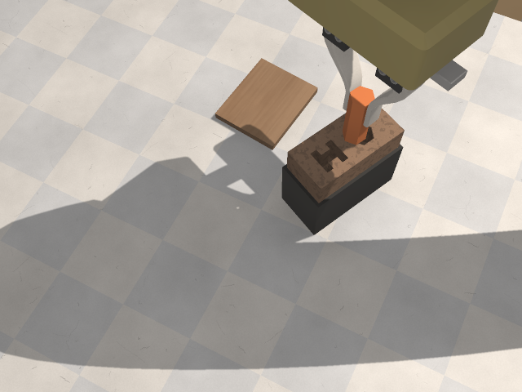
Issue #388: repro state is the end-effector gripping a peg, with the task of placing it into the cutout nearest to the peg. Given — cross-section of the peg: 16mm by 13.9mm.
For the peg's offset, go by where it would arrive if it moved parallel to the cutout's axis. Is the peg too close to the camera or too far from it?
Too close
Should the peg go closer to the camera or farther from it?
Farther
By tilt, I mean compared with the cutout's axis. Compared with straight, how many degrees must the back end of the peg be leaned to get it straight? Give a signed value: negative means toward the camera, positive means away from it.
-4.0°
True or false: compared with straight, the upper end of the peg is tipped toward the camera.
False
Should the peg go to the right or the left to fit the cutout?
It should go to the right.
